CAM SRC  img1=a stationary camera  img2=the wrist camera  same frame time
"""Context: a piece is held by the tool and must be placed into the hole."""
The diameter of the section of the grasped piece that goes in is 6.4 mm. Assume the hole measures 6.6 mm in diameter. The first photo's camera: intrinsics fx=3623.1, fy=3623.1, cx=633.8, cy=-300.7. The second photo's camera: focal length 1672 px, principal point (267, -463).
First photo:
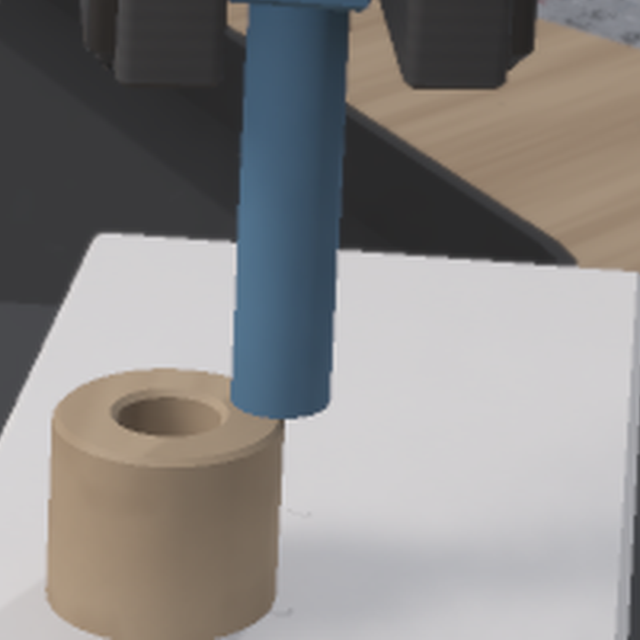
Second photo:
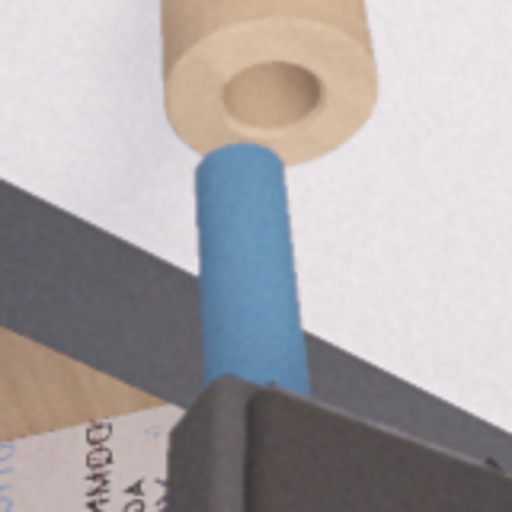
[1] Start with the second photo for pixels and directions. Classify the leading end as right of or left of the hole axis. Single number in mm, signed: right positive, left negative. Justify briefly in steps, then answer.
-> Leading end at (239, 174), hole at (272, 100)
Gap along the axis ≈ 0.2 mm
Pushed straight in, it lands at (239, 172)
Its miss has a component of 39.5 px left
Scale that way ≈ 14.7 px/mm
Offset = 39.5 / 14.7 = 2.7 mm
=> -2.7

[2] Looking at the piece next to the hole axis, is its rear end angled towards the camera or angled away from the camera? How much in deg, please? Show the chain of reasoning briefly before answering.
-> If it were straight, the piece would be seen about 51° from end-on
It's seen about 51° from end-on
Its rear end leans 51 - 51 = 0°
=> 0°

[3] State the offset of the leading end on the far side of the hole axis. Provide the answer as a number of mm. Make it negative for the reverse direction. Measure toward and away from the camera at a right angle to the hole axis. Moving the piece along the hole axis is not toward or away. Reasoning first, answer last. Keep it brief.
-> The second photo: leading end at (239, 174), hole at (272, 100)
The first photo: leading end at (280, 398), hole at (169, 412)
Let g be the gap along the axis, d the offset away from the second photo's camera, and s the offset to the right in the second photo
s ≈ -2.7 mm
In the second photo it looks 4.6 mm out along the axis: 0.75 g + 0.66 d + 0.01 s = 4.6
In the first photo it looks 7.0 mm across the axis (right is positive): 0.79 d - 0.62 s = 7.0
Solving: g = 0.2 mm, d = 6.7 mm
=> +6.7
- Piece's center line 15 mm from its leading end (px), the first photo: (291, 176)
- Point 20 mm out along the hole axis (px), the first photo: (182, 110)
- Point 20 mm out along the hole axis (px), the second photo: (301, 379)
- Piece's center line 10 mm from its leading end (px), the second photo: (250, 304)
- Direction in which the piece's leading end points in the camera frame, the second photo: [-0.08, -0.50, 0.86]
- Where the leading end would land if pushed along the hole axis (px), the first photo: (280, 401)
